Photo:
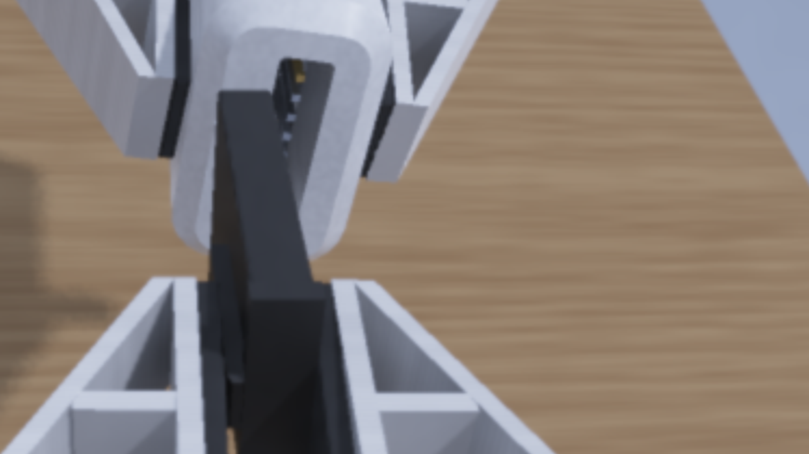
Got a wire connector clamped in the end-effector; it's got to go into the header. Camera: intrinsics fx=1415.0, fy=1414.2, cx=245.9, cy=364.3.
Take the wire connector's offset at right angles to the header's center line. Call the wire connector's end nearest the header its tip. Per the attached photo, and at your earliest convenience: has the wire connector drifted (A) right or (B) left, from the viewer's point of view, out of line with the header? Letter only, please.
B

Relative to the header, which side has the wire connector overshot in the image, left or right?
Left

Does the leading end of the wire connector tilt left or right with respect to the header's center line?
left

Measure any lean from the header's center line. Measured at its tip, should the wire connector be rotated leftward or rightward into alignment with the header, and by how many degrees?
Rightward, 2°

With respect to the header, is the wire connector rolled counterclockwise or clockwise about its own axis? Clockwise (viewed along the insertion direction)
counterclockwise

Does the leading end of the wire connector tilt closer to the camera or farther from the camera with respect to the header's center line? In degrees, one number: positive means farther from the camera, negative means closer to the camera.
2

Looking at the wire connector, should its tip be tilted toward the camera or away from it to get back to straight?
toward

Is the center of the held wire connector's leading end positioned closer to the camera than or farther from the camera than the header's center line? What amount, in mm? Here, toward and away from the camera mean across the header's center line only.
closer, 1.3 mm

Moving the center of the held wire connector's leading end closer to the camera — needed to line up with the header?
no

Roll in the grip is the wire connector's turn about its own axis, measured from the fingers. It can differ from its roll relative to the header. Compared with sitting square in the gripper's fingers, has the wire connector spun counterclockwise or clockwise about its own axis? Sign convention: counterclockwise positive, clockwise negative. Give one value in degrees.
0

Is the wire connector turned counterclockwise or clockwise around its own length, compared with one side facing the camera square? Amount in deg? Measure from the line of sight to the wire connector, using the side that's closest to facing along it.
clockwise, 11°
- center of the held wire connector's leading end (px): [238, 176]
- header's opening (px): [288, 145]
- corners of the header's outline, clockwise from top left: [280, 56], [336, 63], [295, 227], [243, 221]
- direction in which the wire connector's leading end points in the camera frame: [-0.10, -0.64, 0.76]
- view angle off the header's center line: 34°
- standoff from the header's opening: 5.6 mm
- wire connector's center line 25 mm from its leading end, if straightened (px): [258, 371]
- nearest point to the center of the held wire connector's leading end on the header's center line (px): [293, 181]
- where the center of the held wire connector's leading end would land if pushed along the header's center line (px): [235, 140]
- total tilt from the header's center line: 3°
